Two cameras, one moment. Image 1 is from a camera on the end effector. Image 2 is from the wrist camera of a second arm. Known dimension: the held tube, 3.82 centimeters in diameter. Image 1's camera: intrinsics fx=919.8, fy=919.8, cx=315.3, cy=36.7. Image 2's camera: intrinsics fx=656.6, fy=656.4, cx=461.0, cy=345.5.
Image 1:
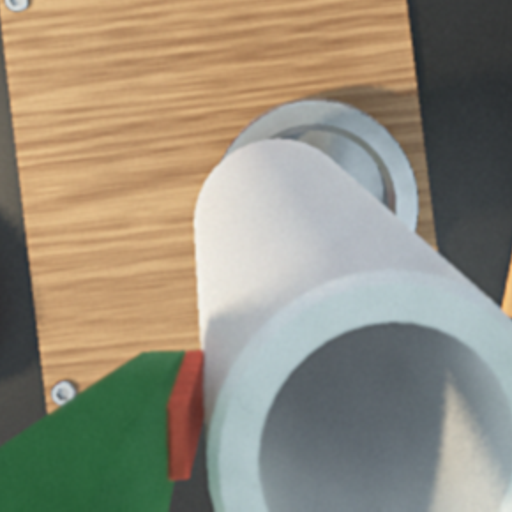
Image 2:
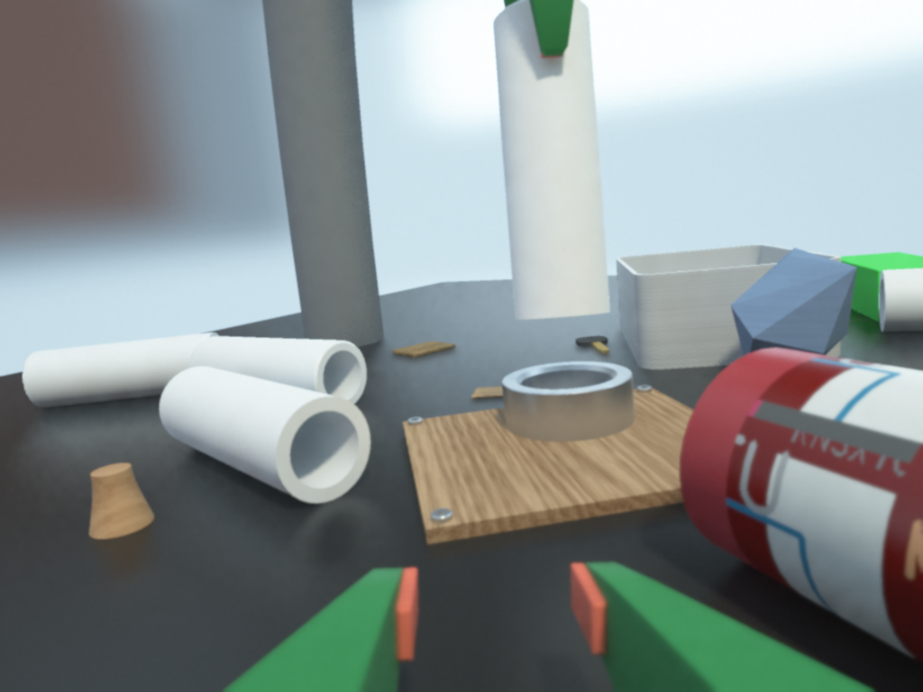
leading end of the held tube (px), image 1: (276, 220)
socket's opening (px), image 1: (314, 205)
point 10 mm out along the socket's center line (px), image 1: (315, 212)
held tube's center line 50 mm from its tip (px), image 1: (304, 278)
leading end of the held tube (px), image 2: (562, 315)
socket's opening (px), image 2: (565, 376)
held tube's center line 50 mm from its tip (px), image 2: (553, 191)
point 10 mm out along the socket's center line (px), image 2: (564, 353)
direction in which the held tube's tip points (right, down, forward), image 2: [0.08, 0.99, 0.06]
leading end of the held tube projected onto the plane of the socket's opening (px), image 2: (567, 381)
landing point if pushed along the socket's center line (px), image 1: (279, 201)
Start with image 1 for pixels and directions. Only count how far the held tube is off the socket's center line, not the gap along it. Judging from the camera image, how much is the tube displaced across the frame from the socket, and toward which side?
9 mm toward the left
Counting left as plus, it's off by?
9 mm
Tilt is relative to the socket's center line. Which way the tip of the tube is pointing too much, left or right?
It points too much to the left.
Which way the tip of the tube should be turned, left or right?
It should be turned to the right.
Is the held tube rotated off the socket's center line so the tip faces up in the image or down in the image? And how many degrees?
up, 1 deg
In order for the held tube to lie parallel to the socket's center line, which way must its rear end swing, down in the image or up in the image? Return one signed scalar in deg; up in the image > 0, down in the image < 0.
1
